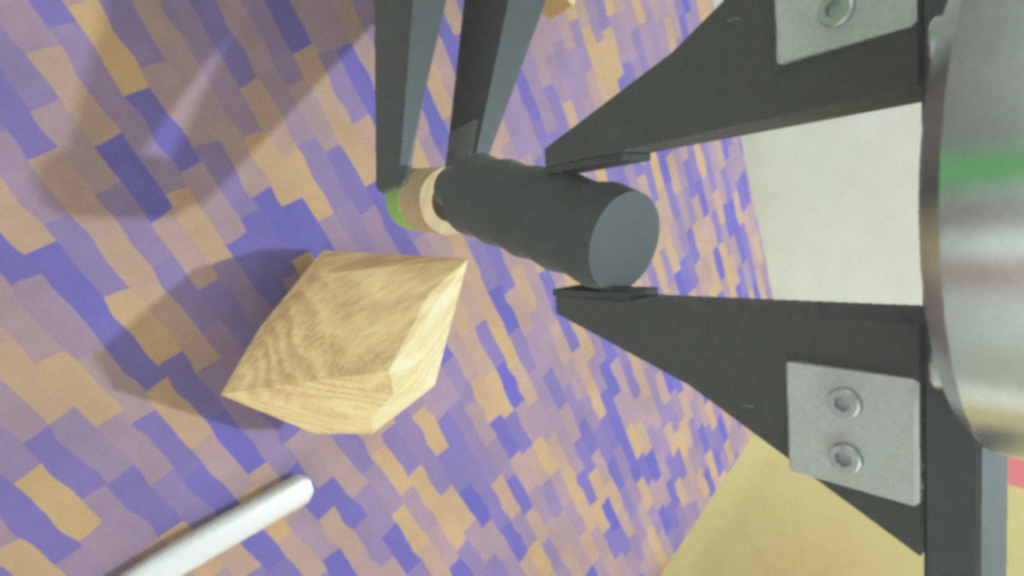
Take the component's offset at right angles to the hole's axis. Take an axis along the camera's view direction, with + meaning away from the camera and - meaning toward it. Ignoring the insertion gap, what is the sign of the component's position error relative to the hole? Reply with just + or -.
-

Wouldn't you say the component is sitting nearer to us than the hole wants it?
Yes

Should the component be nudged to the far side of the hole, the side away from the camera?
Yes

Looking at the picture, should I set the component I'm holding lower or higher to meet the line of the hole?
lower

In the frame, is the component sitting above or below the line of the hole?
Above

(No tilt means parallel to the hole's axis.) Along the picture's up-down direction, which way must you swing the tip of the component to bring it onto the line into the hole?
Downward

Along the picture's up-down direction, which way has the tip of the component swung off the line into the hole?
Upward

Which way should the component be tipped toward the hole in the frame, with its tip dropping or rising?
dropping
